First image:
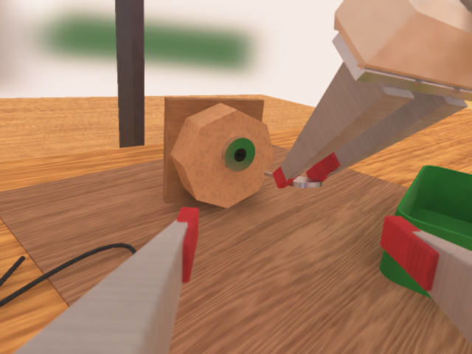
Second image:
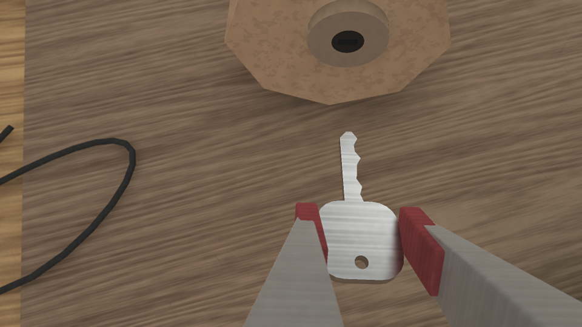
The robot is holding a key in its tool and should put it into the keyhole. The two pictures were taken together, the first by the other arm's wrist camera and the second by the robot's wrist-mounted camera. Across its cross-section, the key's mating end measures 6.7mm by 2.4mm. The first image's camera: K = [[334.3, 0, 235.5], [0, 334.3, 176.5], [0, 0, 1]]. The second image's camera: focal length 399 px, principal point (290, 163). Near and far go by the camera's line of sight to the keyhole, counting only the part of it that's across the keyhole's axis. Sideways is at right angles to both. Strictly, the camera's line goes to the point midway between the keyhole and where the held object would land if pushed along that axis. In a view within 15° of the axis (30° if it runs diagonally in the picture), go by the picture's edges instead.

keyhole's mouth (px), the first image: (240, 155)
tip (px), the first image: (265, 173)
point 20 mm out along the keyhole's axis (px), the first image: (252, 162)
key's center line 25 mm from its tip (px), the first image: (285, 178)
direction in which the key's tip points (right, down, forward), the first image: [-0.53, -0.16, 0.83]
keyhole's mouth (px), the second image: (347, 42)
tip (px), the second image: (348, 133)
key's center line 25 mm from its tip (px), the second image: (353, 194)
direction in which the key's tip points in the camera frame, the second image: [0.01, -0.81, 0.59]
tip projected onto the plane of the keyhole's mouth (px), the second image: (346, 45)
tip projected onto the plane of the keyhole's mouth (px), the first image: (239, 157)

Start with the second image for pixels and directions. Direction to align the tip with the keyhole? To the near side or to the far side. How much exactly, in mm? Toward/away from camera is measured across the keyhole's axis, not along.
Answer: 2.1 mm to the near side

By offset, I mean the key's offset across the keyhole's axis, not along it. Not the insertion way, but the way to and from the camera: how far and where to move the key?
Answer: 2.1 mm closer to the camera

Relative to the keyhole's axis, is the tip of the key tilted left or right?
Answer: left

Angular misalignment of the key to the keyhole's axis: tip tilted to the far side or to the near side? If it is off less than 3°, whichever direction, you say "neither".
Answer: far side

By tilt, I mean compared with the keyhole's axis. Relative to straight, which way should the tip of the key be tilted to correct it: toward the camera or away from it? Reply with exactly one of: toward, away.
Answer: toward
